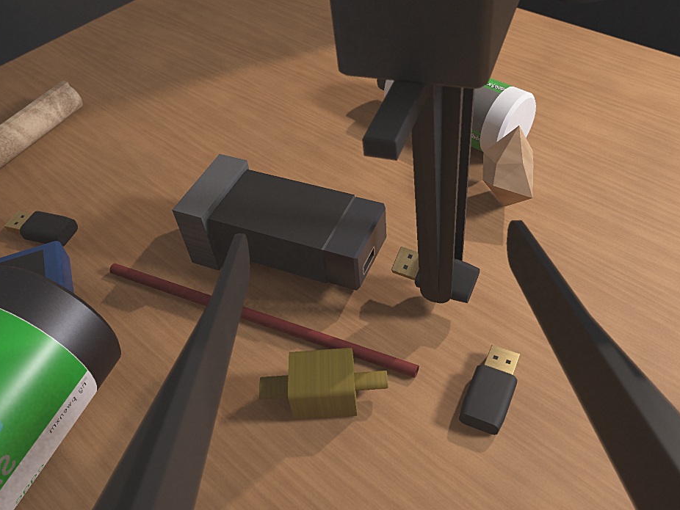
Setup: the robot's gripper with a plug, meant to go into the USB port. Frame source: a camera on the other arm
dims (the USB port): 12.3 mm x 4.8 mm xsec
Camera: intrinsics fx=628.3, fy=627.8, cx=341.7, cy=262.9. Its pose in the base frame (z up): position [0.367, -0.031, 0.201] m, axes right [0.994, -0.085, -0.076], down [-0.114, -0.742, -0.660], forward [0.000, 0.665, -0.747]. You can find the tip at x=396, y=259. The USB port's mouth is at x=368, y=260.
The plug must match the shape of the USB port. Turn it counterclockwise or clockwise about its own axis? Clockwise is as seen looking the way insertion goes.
Clockwise

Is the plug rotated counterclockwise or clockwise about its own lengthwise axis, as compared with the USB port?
Counterclockwise

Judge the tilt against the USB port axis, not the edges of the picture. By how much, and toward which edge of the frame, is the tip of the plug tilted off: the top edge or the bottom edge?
4.1° toward the top edge

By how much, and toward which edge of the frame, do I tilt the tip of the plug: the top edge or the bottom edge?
4.1° toward the bottom edge

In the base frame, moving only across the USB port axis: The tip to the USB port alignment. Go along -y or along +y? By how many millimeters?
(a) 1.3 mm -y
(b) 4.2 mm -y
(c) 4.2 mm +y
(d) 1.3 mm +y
b

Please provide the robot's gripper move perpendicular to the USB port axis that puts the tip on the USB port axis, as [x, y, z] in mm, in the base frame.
[-2.3, -4.2, -0.1]

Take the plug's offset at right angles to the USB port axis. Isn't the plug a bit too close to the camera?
No

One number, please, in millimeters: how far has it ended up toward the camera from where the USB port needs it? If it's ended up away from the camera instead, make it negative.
-2.9 mm

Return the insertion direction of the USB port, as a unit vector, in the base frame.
[-0.88, 0.48, 0.00]

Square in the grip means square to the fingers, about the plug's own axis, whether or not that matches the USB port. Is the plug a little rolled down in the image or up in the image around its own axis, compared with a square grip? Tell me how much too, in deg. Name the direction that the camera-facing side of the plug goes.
24.3° down

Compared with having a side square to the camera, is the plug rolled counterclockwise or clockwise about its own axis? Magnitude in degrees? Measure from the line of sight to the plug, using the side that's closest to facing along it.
14.7° clockwise

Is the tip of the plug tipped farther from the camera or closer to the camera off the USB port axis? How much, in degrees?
0.5° farther

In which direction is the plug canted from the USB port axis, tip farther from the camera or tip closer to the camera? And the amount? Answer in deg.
0.5° farther
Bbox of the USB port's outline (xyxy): [363, 247, 374, 273]
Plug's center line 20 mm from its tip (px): x=438, y=273
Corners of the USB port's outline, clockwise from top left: x=373, y=247, x=374, y=254, x=364, y=273, x=363, y=266
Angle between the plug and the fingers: 94.2°
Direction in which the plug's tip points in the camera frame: [-0.89, -0.32, 0.32]
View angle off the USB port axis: 73.8°
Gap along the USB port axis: 11.5 mm
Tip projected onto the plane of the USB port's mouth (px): x=372, y=252
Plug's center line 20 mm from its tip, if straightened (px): x=439, y=270
